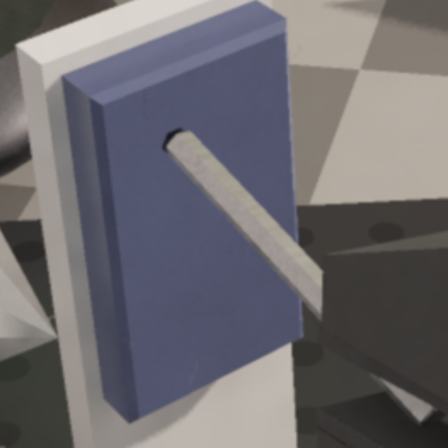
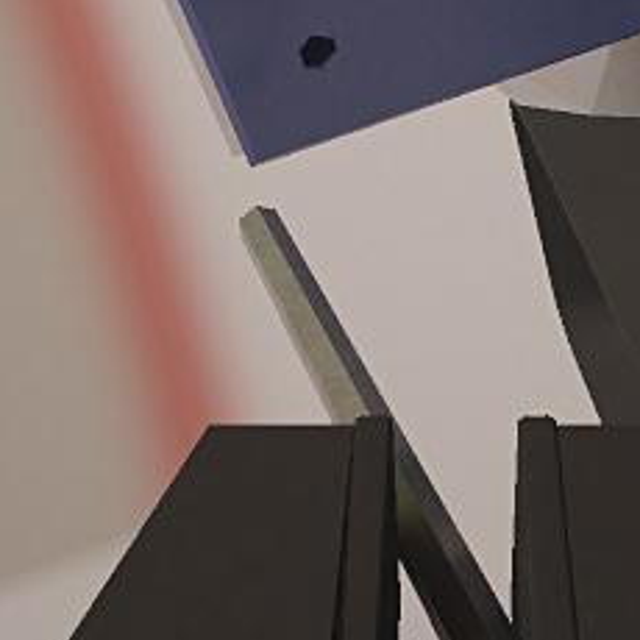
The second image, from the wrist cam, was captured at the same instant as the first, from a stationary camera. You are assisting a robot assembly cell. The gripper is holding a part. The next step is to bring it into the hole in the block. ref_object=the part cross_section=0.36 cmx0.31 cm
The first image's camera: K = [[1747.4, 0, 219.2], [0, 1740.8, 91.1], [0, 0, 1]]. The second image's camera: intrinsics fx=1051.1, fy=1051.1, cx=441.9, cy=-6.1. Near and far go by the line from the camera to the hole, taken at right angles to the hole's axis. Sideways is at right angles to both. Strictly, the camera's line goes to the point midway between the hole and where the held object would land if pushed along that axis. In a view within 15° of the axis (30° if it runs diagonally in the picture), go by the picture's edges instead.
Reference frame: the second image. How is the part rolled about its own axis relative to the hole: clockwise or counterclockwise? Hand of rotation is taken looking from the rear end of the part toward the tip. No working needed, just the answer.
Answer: Clockwise
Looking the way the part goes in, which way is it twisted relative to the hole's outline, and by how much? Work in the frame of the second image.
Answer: Clockwise, 14°
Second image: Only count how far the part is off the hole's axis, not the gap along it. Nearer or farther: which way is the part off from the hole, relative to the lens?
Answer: Farther
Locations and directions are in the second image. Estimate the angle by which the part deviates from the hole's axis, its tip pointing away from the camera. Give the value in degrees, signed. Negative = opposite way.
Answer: +3
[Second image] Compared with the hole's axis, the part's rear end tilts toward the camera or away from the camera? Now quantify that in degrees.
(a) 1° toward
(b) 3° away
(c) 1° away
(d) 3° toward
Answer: d
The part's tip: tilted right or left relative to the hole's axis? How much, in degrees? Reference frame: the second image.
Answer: 13° left
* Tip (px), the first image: x=178, y=142
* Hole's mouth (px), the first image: x=175, y=142
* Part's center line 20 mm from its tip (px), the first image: x=288, y=260
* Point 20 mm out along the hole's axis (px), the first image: x=275, y=218
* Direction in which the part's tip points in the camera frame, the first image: [-0.57, -0.58, 0.58]
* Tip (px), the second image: x=257, y=222
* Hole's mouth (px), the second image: x=318, y=53
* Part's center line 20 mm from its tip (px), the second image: x=341, y=380
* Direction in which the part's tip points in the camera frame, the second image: [-0.42, -0.34, 0.84]
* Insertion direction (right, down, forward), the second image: [-0.21, -0.43, 0.88]
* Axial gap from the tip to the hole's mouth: 12.0 mm
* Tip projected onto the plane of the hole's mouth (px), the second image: x=250, y=141
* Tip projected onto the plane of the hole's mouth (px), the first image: x=120, y=98
